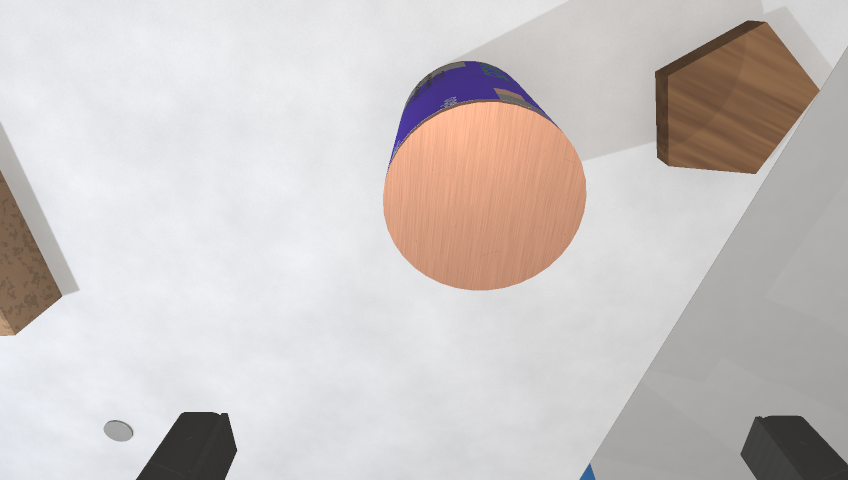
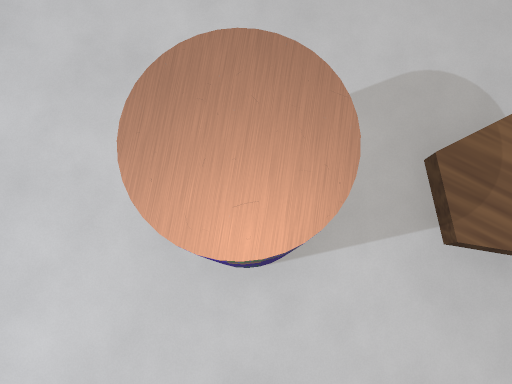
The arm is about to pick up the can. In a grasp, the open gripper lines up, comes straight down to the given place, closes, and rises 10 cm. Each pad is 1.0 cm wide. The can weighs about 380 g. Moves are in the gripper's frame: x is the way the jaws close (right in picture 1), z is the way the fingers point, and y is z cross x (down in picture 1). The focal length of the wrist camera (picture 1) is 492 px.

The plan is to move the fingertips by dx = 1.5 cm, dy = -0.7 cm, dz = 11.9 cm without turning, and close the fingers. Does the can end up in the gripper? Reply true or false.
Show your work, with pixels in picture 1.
Open fingertips: [375, 180] and [618, 180]
Their height above the table: 9.2 cm
Way in: clear.
The fingers overlap it by 1.8 cm from their tips.
Width at the pads: 7.3 cm
Once gripped, the pads press on it head-on.
Weight: about 380 g
Center of mass: [473, 159], 0.5 cm horizontally from the middle of where it's gripped
The pads can hold that.
Answer: true

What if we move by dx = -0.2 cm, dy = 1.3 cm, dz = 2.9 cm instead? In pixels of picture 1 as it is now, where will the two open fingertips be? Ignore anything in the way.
[274, 376] and [656, 378]

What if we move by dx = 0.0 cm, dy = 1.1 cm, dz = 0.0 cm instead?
[243, 471] and [730, 475]

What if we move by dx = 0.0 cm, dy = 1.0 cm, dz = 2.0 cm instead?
[272, 395] and [684, 397]
